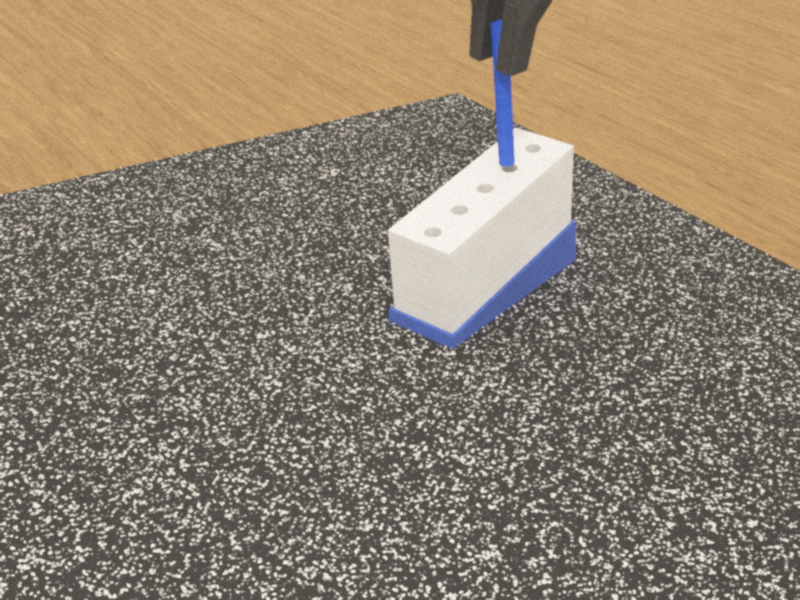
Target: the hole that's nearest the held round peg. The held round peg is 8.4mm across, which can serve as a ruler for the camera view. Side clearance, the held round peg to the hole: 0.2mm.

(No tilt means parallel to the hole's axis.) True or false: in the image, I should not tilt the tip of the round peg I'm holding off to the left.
False
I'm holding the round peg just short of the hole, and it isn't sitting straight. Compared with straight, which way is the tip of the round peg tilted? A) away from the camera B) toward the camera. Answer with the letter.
B
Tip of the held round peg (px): (506, 162)
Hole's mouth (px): (509, 168)
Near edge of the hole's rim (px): (509, 172)
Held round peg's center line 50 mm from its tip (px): (502, 72)
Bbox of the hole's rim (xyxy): [500, 163, 518, 172]
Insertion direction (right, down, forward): [0.07, 0.77, 0.63]
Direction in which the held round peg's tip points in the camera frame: [0.11, 0.81, 0.58]
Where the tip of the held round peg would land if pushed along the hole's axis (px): (506, 168)
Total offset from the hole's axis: 1.6 mm
